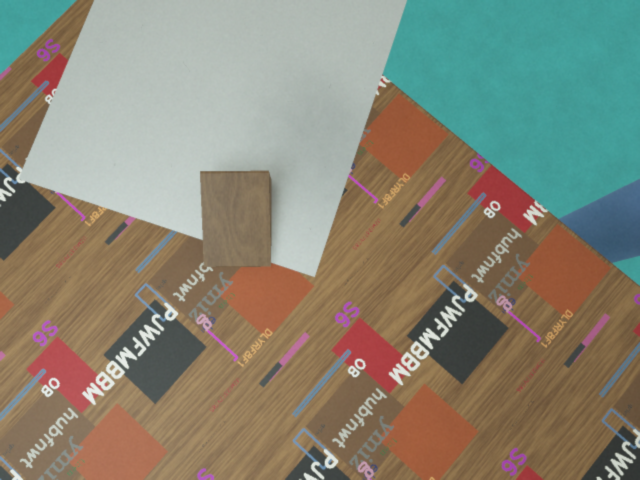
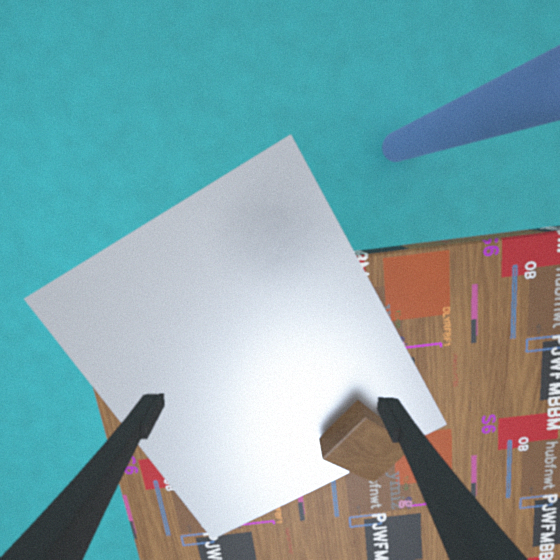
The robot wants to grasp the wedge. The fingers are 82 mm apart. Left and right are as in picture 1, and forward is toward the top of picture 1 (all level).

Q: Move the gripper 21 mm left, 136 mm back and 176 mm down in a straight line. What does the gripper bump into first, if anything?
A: Nothing
